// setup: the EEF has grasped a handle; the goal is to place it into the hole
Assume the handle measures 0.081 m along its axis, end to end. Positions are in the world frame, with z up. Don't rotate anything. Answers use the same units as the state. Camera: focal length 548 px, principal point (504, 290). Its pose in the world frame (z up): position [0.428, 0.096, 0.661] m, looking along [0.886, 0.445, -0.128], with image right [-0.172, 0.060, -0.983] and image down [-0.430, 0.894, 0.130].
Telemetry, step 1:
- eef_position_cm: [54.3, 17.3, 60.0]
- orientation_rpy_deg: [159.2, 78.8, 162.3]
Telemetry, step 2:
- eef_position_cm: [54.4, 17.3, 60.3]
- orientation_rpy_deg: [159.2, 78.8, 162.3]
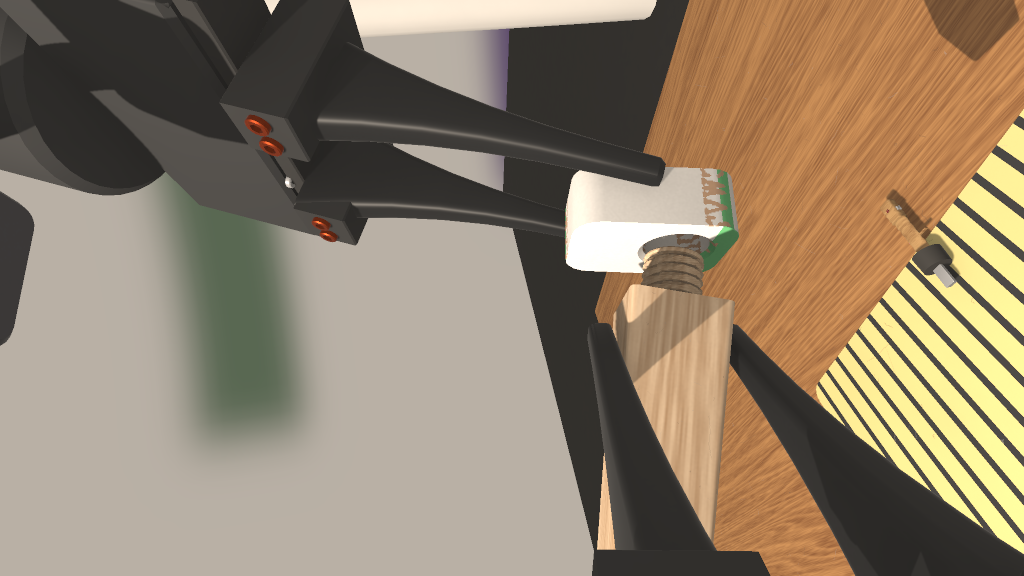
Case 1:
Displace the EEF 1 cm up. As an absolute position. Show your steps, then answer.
Now at [54.4, 17.3, 60.3]
Move by [0.0, 0.0, 1.0]
x: 54.4 + 0.0 = 54.4
y: 17.3 + 0.0 = 17.3
z: 60.3 + 1.0 = 61.3
So: [54.4, 17.3, 61.3]
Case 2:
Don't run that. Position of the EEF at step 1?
[54.3, 17.3, 60.0]
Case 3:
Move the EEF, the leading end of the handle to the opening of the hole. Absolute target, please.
[54.3, 17.1, 60.3]
